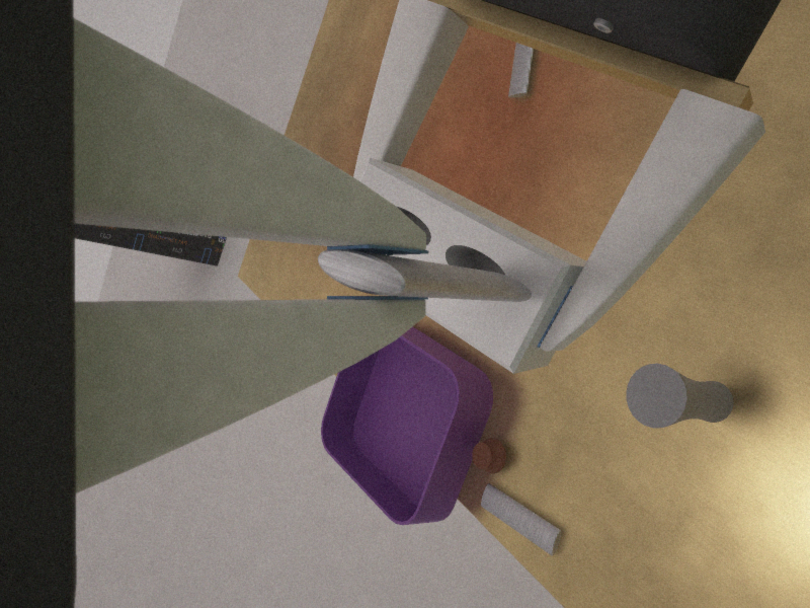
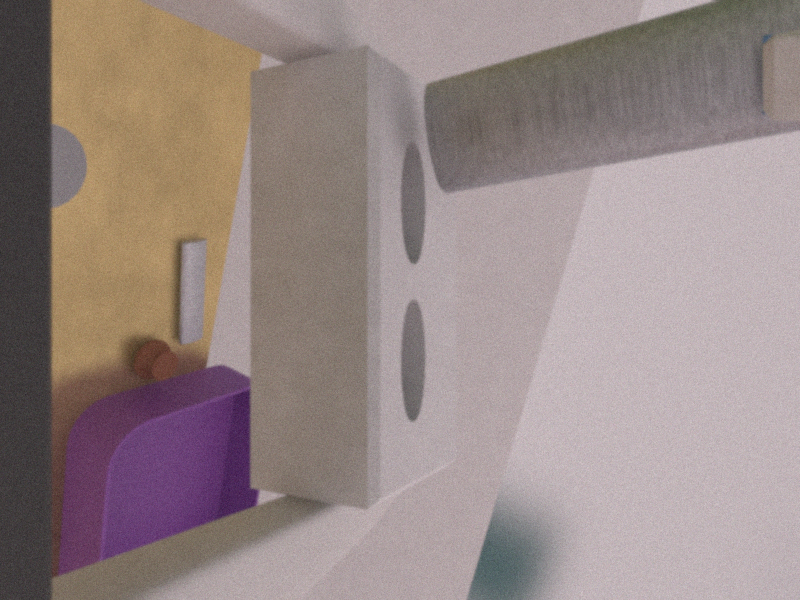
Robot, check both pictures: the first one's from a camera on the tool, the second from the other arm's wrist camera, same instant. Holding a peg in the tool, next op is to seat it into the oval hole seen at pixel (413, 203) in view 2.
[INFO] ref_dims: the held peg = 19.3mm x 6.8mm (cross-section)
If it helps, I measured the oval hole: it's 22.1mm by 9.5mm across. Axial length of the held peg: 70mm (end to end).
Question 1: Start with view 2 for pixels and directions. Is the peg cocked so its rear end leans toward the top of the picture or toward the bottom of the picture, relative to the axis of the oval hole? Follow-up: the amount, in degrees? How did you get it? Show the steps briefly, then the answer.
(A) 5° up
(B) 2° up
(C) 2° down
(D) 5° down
Tip at (435, 139)
30 mm back along its center line: (607, 99)
If it were straight, that would be at (611, 115)
The difference has a component of 16.2 px toward the top of the picture
At about 6.77 px/mm, that's 16.2 / 6.77 = 2.4 mm
Its rear end leans asin(2.4 / 30) = 5° that way, so its tip points toward the bottom of the picture
So: A
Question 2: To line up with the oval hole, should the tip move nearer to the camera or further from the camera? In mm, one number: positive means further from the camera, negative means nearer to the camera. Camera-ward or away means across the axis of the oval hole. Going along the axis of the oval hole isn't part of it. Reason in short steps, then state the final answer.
View 2: tip at (435, 139), oval hole at (413, 203)
View 1: tip at (499, 286), oval hole at (475, 268)
Let g be the gap along the axis, d the offset away from view 2's camera, and s the offset downward in view 2
s ≈ -10.7 mm
In view 2 it looks 4.7 mm out along the axis: 0.89 g + 0.46 d + 0.02 s = 4.7
In view 1 it looks 4.4 mm across the axis (down is positive): 0.98 d - 0.19 s = 4.4
Solving: g = 4.3 mm, d = 2.4 mm
So: -2.4
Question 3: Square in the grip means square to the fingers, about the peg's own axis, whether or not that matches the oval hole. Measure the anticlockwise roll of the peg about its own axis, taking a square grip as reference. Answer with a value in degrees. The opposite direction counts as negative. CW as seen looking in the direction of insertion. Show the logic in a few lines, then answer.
Across its tip, its midline runs from (427, 88) to (443, 189)
Square in the fingers, that would run from (420, 89) to (449, 186)
So it's rolled about 16° clockwise
So: -16
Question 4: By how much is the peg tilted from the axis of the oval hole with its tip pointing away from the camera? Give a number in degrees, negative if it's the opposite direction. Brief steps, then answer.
If it were straight, the peg would be seen about 65° from end-on
It's seen about 63° from end-on
Its rear end leans 65 - 63 = 2° nearer to the camera, so its tip points further from the camera
So: +2
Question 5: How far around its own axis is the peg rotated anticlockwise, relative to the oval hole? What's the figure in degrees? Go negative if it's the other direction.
+12
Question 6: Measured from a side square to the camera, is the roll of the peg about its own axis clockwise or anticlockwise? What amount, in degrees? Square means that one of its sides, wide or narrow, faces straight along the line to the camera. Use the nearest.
6° clockwise
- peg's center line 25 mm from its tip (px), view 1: (461, 282)
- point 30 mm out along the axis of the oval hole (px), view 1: (418, 263)
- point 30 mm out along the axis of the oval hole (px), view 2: (582, 189)
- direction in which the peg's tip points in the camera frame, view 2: [-0.84, 0.07, 0.54]
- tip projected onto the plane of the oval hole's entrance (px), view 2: (413, 142)
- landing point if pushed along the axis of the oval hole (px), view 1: (506, 286)
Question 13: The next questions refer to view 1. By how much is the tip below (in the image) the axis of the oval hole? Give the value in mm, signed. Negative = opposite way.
+4.7
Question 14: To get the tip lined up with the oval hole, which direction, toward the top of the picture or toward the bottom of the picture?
up
